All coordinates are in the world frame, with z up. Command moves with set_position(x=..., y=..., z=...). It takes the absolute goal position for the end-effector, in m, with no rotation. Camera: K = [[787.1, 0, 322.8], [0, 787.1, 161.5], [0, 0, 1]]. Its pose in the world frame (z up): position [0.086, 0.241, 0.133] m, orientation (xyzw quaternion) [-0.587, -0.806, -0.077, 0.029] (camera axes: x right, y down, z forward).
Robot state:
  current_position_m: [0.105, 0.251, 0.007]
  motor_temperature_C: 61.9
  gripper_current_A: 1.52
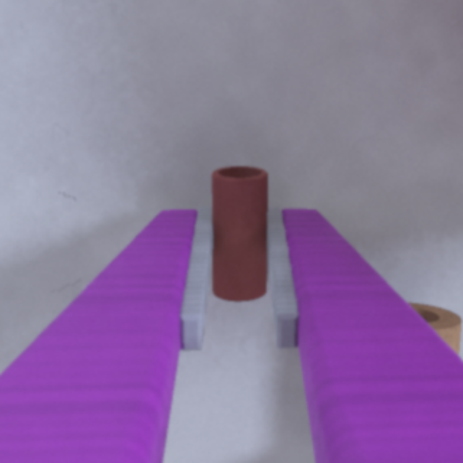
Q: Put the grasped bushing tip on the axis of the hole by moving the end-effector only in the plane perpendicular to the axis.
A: set_position(x=0.098, y=0.278, z=0.008)
